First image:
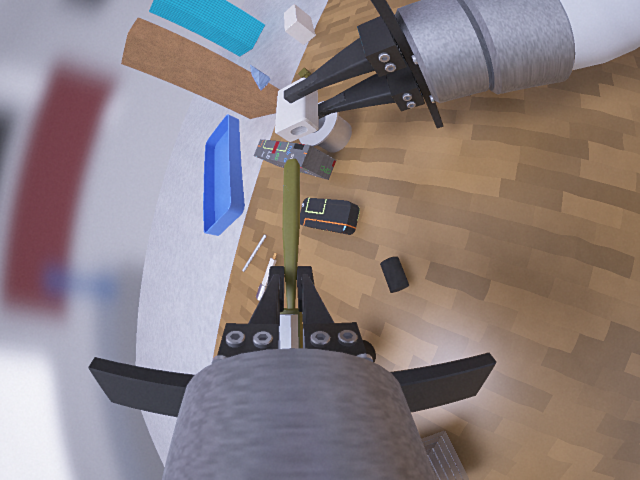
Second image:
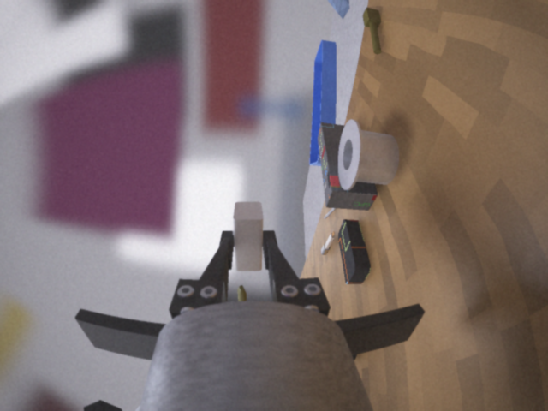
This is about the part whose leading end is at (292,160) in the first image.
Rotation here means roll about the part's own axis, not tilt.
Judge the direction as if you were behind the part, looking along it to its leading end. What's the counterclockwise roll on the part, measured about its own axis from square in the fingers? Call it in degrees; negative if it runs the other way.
24
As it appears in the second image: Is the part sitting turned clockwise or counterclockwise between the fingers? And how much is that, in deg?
24° clockwise
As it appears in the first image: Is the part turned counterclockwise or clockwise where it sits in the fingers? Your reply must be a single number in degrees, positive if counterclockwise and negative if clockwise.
24
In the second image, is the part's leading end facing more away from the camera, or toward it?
Toward
